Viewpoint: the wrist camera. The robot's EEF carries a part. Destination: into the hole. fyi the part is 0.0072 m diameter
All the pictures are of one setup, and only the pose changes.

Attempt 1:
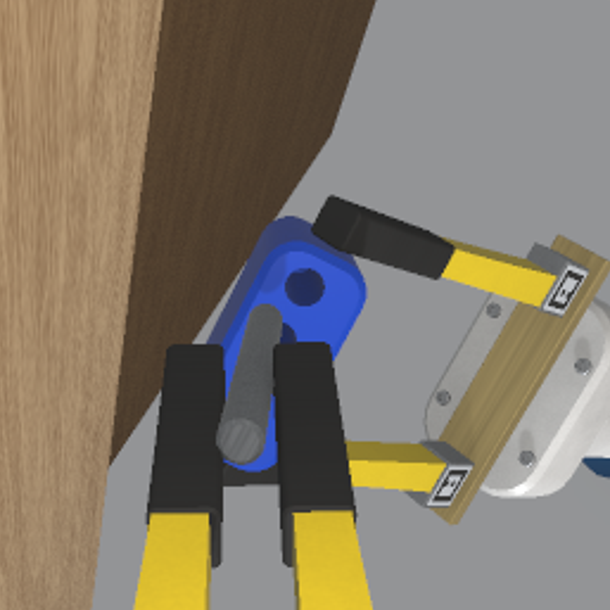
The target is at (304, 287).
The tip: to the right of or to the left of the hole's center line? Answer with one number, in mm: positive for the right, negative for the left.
-8.4
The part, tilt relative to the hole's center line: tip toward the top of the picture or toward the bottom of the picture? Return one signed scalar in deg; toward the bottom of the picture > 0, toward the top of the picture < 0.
0
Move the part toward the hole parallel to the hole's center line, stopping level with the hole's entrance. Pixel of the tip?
(265, 313)
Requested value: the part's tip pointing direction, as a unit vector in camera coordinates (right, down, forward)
[0.08, -0.24, 0.97]

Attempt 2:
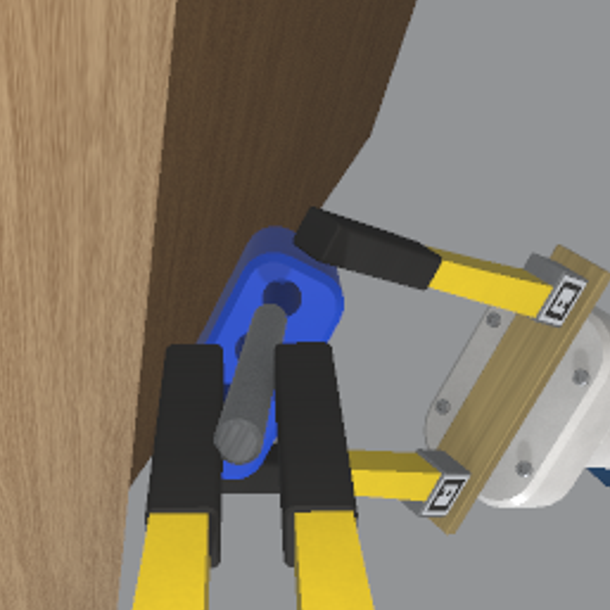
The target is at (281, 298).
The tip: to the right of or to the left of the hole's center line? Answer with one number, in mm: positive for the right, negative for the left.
-2.5
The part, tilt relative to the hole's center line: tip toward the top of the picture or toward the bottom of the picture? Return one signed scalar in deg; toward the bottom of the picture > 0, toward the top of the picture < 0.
0
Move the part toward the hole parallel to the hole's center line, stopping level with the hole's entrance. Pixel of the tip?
(270, 312)
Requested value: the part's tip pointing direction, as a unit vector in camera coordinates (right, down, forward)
[0.10, -0.24, 0.97]

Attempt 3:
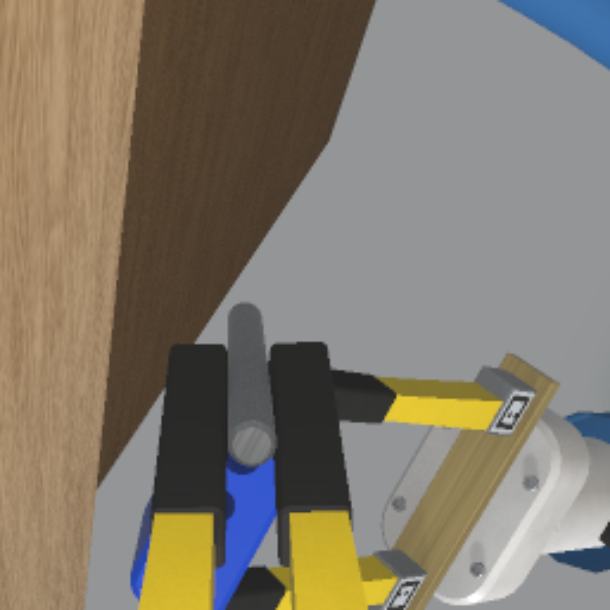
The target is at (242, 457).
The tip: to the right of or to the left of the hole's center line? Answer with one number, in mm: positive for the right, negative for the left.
0.5
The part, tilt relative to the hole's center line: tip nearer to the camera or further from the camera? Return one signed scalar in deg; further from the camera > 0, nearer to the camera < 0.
0
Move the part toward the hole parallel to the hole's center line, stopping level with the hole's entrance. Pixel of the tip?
(244, 311)
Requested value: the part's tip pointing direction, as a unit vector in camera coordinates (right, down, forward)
[-0.01, -0.25, 0.97]
